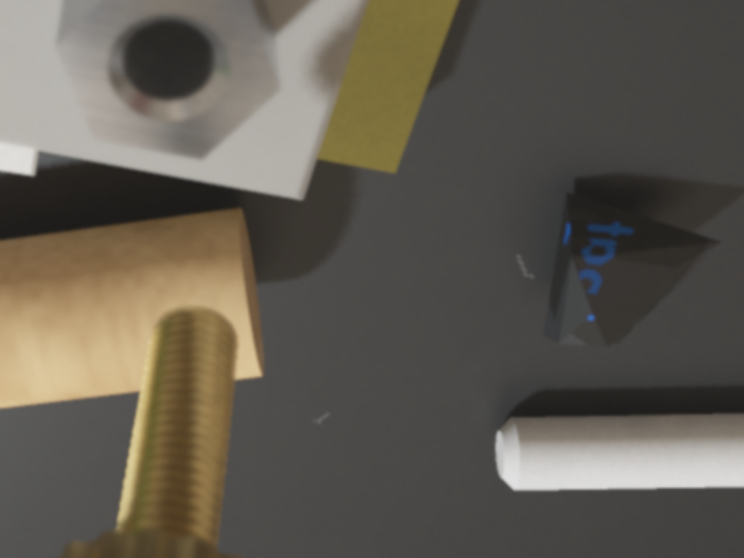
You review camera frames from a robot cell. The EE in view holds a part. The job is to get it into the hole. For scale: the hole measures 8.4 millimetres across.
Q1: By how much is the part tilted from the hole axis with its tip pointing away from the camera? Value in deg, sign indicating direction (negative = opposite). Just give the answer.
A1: 0

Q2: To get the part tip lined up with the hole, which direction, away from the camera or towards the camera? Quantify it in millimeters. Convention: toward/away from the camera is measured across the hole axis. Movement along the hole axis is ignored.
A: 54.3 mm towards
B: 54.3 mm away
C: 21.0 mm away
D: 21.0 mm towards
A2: D

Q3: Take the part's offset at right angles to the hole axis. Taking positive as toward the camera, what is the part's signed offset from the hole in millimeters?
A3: -21.0 mm
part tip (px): (195, 337)
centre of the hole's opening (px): (168, 68)
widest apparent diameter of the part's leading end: 85 px
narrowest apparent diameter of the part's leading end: 64 px
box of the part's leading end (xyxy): [153, 304, 237, 369]
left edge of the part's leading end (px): (153, 334)
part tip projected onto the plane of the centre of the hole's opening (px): (195, 258)
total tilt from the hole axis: 5 degrees
